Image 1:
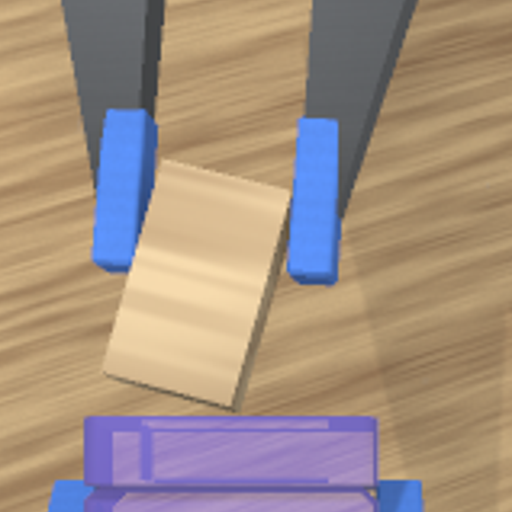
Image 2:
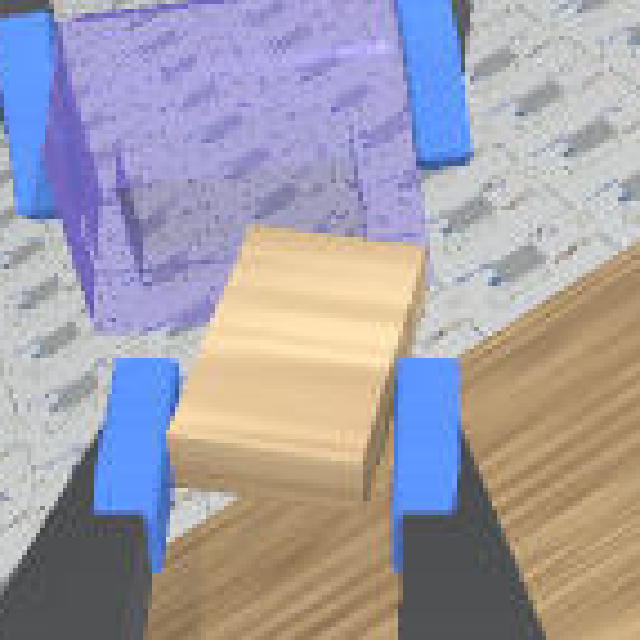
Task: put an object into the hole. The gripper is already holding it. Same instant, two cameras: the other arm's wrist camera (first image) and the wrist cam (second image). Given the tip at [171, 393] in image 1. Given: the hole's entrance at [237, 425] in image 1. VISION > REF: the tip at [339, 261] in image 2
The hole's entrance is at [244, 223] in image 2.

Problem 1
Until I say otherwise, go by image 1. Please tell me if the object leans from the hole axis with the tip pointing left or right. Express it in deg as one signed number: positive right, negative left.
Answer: -15.6
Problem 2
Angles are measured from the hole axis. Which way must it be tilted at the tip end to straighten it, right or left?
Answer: right
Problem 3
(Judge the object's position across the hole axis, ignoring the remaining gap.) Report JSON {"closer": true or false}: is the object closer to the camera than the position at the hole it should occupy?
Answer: {"closer": false}
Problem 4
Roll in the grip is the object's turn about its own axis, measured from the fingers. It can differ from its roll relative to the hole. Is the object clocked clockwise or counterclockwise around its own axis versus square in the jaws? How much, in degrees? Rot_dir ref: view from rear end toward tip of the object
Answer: Counterclockwise, 0.3°
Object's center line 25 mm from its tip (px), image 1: [224, 209]
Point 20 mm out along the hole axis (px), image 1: [238, 268]
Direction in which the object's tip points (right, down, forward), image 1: [-0.27, 0.96, -0.04]
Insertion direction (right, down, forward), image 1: [0.00, 1.00, -0.03]
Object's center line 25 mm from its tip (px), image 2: [276, 444]
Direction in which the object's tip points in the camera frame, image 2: [0.17, -0.70, 0.70]
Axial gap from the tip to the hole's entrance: 4 mm
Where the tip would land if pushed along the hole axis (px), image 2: [337, 234]
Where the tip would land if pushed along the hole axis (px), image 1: [171, 427]
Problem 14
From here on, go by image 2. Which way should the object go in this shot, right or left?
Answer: It should go left.
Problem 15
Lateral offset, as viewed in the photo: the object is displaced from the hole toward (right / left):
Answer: Right
